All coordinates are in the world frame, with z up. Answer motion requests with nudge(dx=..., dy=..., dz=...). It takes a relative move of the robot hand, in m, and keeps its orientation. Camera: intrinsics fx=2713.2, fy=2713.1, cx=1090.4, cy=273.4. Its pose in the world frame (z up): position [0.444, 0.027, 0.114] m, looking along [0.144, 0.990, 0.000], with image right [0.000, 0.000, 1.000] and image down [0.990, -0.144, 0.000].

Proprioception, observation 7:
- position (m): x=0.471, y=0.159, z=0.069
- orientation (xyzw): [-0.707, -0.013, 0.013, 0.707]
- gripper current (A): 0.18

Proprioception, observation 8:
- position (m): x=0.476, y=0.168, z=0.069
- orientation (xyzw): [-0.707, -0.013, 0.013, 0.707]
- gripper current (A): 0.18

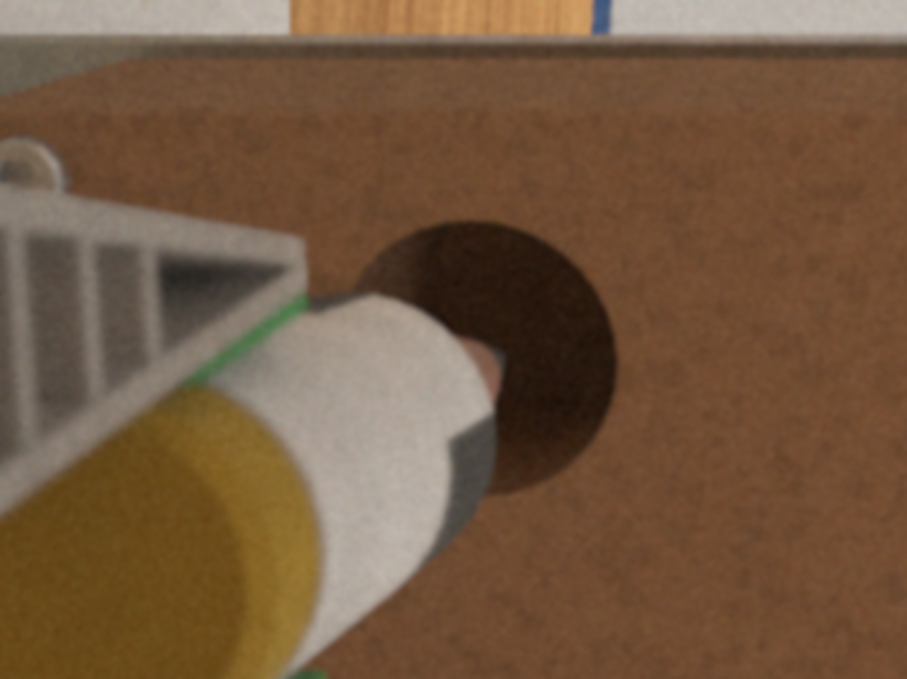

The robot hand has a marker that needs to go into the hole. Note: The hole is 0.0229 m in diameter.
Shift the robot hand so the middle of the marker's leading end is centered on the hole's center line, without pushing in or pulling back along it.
nudge(dx=0.001, dy=0.000, dz=-0.002)

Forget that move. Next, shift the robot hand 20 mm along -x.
nudge(dx=-0.020, dy=0.000, dz=0.000)
